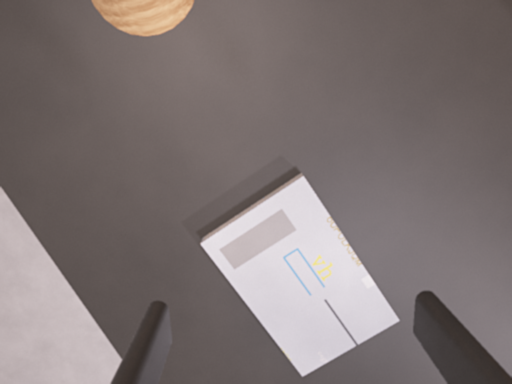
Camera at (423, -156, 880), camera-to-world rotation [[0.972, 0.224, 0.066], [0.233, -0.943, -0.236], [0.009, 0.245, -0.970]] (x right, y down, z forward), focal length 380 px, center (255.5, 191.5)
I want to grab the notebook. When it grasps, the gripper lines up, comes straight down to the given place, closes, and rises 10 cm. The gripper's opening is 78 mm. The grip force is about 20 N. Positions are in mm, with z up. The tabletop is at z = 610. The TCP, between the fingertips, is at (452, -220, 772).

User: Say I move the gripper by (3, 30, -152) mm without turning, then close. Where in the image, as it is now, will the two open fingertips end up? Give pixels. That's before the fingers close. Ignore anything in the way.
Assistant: (228, 159) and (341, 155)

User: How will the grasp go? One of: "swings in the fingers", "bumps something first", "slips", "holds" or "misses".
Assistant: misses

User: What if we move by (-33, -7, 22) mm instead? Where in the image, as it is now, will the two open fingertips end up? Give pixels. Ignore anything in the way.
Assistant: (24, 368) and (318, 357)
